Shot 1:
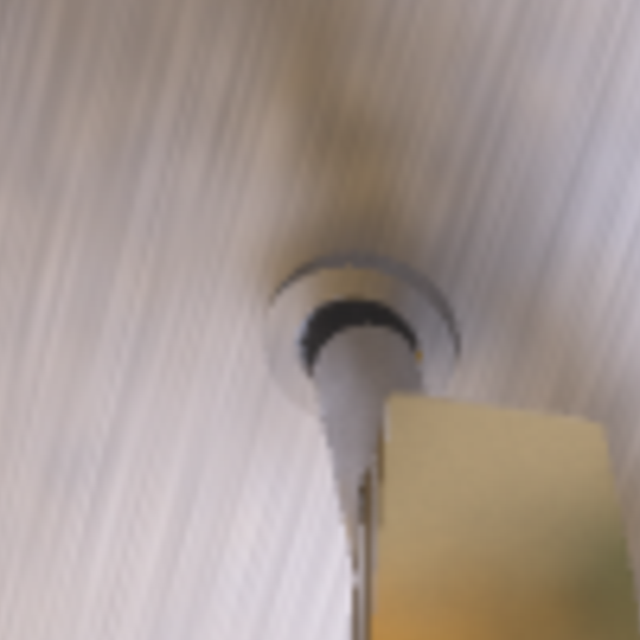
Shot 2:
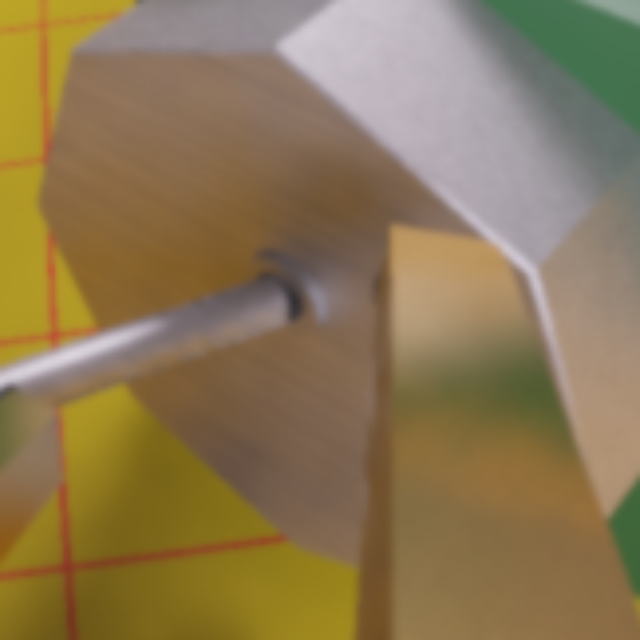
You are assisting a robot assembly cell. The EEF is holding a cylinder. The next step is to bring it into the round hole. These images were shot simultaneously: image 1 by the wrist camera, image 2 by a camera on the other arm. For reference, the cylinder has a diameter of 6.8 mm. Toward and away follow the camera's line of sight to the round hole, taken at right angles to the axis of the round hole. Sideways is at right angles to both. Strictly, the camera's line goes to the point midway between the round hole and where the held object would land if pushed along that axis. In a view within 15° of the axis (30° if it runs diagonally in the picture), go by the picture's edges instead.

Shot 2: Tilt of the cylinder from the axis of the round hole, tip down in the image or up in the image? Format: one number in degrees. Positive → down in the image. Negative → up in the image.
19.9
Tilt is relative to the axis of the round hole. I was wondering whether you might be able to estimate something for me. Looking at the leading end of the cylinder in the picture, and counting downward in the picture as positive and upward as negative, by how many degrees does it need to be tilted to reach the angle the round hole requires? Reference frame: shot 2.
-19.9°
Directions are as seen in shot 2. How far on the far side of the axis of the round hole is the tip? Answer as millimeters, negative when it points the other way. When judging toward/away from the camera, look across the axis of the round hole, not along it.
-1
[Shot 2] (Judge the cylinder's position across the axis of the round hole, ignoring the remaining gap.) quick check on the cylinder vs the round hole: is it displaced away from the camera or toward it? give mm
toward the camera, 1 mm
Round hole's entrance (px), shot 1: (358, 351)
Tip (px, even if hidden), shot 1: (364, 369)
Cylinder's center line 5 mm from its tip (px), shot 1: (372, 397)
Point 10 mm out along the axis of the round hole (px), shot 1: (327, 437)
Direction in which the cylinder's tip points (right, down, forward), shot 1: [-0.08, -0.26, 0.96]
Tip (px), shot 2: (277, 299)
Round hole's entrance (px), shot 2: (279, 297)
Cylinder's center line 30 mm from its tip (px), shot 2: (76, 371)
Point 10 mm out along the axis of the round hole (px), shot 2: (230, 343)
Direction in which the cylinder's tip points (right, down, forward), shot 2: [0.79, -0.30, 0.53]
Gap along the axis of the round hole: 1 mm
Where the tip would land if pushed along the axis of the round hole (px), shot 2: (282, 295)
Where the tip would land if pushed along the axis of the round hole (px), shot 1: (367, 360)
